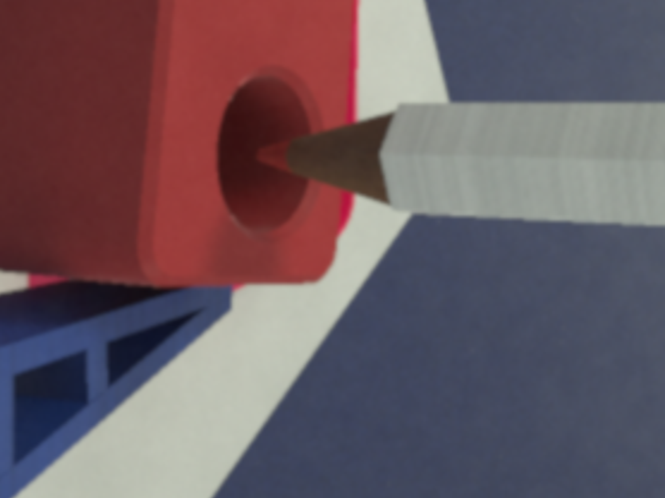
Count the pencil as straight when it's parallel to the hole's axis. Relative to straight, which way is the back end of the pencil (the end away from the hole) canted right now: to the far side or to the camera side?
Far side
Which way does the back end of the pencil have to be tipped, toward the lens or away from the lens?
Toward the lens
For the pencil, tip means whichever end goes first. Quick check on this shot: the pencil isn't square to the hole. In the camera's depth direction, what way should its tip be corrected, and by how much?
Away from the camera, 3°
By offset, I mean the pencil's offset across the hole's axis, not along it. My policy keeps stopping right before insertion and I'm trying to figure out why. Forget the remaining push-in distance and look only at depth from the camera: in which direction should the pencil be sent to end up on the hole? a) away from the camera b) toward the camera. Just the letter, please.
a
